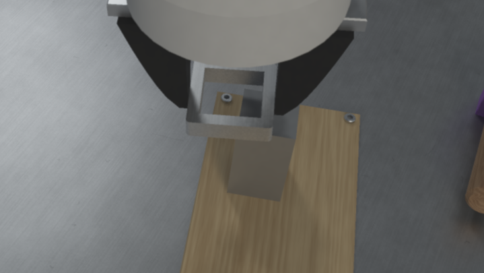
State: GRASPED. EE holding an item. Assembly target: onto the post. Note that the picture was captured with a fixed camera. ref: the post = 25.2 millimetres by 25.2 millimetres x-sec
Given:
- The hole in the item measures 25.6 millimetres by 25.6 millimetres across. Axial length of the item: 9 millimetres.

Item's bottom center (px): (231, 106)
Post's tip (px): (269, 113)
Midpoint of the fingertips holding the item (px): (231, 107)
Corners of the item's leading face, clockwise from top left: (194, 72), (275, 78), (271, 142), (185, 135)
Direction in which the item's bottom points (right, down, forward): [0.04, 0.58, 0.81]
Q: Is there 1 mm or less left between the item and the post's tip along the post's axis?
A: No
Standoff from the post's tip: 5 mm
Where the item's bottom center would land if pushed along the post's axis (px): (230, 114)
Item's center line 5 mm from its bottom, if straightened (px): (232, 98)
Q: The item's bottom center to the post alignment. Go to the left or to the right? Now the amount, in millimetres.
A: Right, 17 mm
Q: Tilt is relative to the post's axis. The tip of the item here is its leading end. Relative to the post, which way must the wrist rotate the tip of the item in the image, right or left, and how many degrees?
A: Left, 4 degrees
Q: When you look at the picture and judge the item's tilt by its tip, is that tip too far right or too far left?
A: The tip is too far right.
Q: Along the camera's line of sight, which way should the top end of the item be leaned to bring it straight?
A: Away from the camera
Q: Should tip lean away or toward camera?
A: toward
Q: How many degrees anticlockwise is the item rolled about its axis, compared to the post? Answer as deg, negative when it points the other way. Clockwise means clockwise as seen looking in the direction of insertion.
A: 4
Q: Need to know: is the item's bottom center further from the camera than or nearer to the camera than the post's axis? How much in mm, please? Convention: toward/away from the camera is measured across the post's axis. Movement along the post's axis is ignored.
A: Nearer, 5 mm
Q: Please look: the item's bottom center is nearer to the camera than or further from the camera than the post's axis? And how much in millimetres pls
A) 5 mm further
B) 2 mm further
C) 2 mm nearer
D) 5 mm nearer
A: D
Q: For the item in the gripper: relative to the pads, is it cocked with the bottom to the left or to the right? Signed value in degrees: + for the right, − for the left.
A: 0
